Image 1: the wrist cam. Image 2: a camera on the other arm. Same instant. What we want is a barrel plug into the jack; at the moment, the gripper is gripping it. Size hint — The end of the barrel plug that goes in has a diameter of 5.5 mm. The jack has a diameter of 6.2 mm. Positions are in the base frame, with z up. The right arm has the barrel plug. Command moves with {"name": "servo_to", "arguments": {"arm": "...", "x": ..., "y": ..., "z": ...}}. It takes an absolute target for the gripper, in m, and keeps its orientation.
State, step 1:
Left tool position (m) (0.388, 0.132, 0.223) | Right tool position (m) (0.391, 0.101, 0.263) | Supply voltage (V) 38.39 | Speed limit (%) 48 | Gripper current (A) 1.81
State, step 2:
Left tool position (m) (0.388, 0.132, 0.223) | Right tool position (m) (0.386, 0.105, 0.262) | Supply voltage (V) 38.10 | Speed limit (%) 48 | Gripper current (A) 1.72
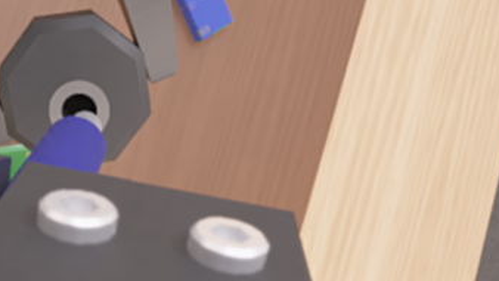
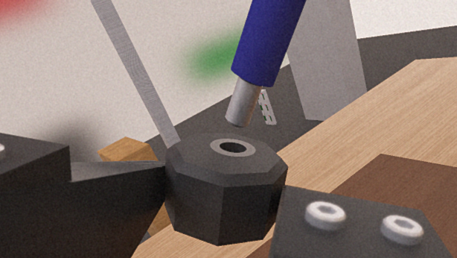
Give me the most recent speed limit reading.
48%
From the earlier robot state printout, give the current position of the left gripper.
(0.388, 0.132, 0.223)
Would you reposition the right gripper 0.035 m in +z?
{"name": "servo_to", "arguments": {"arm": "right", "x": 0.386, "y": 0.105, "z": 0.297}}
